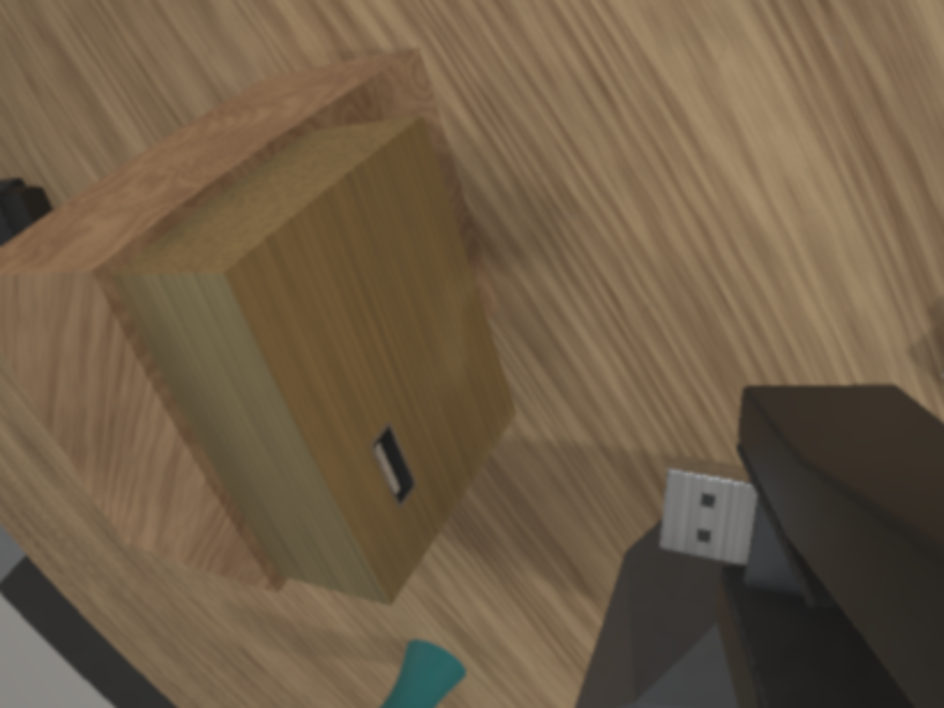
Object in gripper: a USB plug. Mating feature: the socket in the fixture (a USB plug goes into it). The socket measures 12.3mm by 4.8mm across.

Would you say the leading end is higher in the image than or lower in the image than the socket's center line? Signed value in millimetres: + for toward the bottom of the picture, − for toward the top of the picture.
0.0
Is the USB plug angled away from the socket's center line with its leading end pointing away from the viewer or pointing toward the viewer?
toward
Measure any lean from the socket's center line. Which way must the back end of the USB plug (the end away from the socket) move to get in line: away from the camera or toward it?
Toward it
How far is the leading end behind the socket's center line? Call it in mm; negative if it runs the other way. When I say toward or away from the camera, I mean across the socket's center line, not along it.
0.0
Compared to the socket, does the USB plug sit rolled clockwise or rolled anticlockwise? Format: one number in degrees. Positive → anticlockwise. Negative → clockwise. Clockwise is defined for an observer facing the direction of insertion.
-17.1
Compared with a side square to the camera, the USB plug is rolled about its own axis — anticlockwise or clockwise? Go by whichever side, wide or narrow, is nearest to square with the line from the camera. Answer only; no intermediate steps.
anticlockwise
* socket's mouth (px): (394, 465)
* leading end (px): (667, 501)
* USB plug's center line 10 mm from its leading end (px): (742, 516)
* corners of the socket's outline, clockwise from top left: (388, 425), (414, 484), (399, 505), (372, 445)
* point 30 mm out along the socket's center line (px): (572, 490)
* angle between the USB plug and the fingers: 65.8°
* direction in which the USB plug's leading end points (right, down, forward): [-0.91, -0.14, 0.39]
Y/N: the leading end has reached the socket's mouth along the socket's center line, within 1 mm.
no
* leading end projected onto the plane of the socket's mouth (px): (394, 465)
